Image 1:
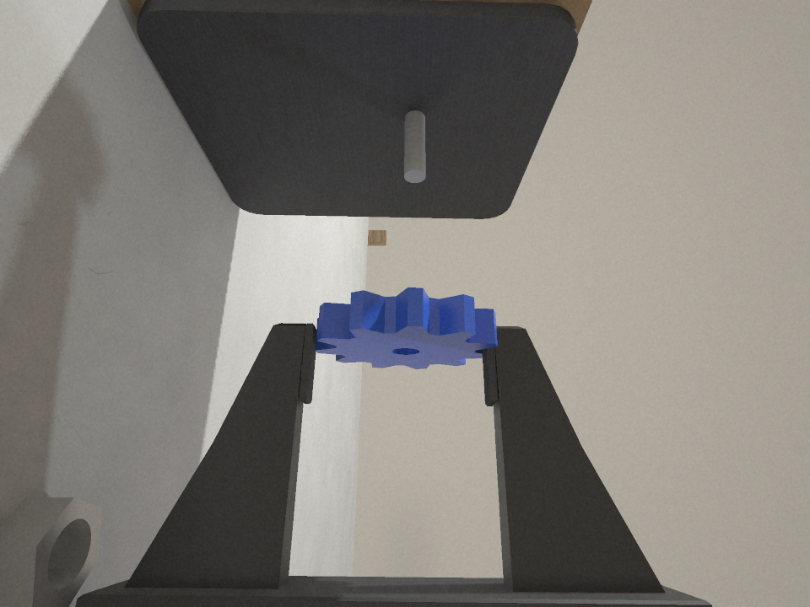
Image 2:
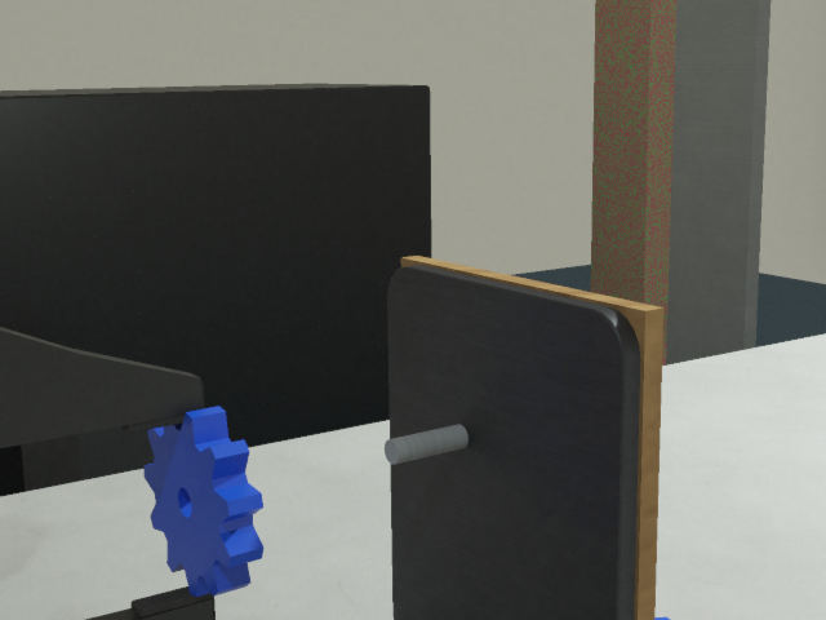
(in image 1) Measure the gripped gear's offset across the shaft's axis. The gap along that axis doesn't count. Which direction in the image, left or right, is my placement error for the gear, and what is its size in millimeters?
Left, 2.1 mm
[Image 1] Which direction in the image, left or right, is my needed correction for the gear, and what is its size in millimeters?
Right, 2.1 mm
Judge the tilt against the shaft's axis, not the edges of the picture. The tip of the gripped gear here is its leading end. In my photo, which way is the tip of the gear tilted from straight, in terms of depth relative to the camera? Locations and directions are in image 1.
Toward the camera
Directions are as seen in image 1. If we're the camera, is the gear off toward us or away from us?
toward us
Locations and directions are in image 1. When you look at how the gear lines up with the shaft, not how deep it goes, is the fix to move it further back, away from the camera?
Yes
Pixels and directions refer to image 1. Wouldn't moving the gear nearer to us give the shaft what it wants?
No
